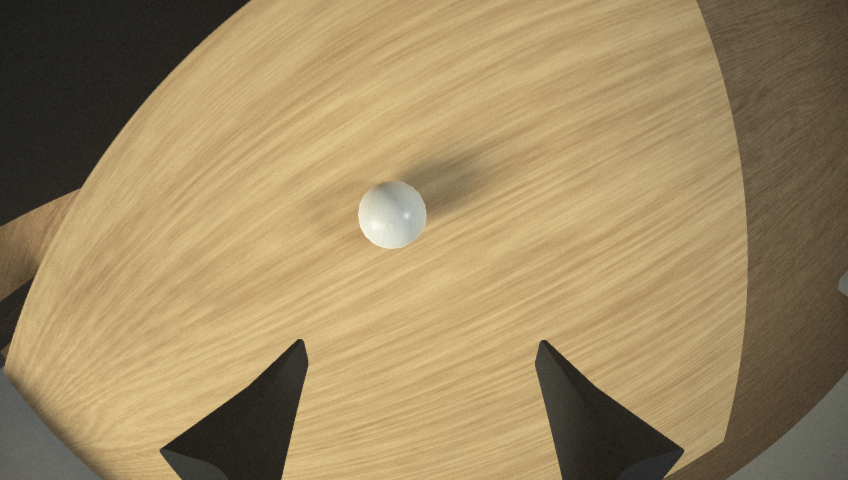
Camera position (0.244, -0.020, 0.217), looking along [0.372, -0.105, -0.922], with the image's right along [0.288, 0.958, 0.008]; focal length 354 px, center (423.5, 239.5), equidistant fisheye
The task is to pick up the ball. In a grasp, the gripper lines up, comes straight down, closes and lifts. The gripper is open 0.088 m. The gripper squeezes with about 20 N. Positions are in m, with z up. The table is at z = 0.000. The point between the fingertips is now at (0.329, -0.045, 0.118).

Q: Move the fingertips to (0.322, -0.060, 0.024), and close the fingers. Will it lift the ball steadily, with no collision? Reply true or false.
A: false

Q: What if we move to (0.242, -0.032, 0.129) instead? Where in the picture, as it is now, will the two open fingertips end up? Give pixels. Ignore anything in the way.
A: (215, 119) and (544, 112)

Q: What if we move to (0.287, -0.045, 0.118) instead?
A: (255, 254) and (521, 257)

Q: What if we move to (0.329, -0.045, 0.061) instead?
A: (336, 279) and (507, 280)

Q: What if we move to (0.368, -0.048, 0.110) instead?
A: (344, 403) and (534, 401)
